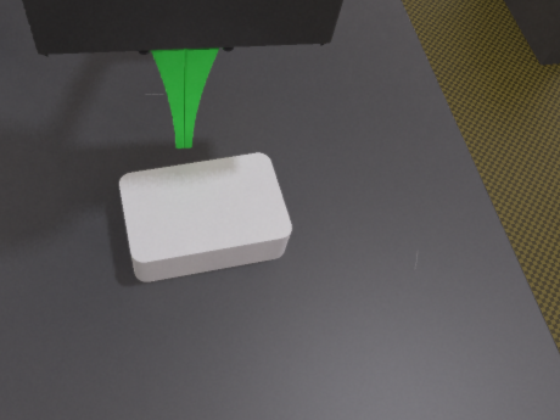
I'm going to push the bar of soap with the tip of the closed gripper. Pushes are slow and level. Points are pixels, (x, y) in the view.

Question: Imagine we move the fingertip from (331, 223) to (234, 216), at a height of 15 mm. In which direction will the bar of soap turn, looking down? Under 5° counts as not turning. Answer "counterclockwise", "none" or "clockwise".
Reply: none
